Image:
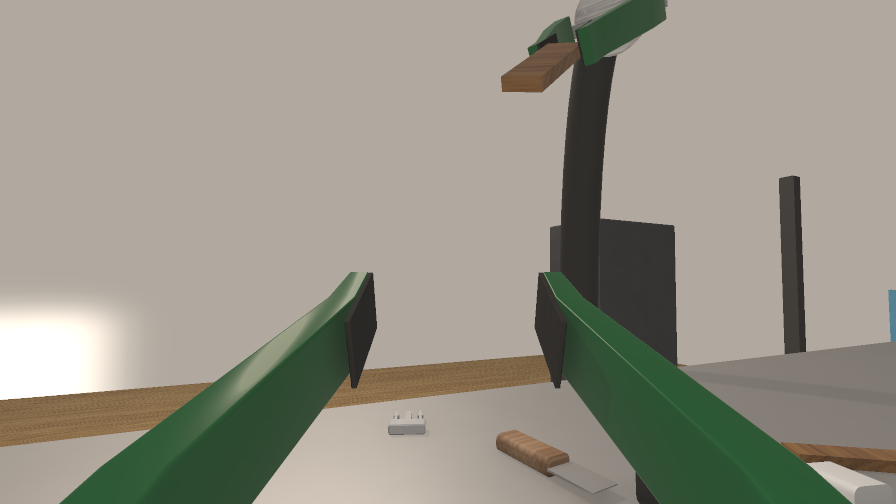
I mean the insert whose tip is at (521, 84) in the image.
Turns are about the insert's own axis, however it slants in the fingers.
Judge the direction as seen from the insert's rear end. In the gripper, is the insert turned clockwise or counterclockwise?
counterclockwise
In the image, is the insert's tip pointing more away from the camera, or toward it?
toward
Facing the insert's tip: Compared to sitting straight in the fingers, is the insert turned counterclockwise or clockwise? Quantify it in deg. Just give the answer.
15° clockwise
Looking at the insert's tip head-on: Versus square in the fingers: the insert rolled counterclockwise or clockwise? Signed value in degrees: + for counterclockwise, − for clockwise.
-15
